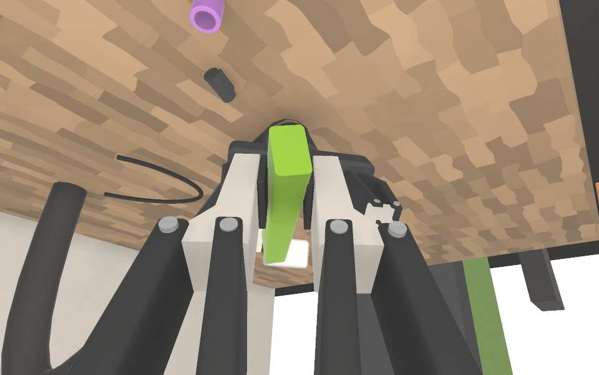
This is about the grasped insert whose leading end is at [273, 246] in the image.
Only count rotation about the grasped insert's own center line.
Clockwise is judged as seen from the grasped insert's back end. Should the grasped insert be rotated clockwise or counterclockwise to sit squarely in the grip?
clockwise
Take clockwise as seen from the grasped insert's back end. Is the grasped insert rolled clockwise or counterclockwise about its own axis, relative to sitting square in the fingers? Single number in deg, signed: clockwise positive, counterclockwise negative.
-9
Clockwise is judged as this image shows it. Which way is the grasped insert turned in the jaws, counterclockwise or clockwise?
counterclockwise
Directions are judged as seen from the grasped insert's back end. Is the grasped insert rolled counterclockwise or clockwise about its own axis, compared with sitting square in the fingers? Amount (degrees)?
counterclockwise, 9°
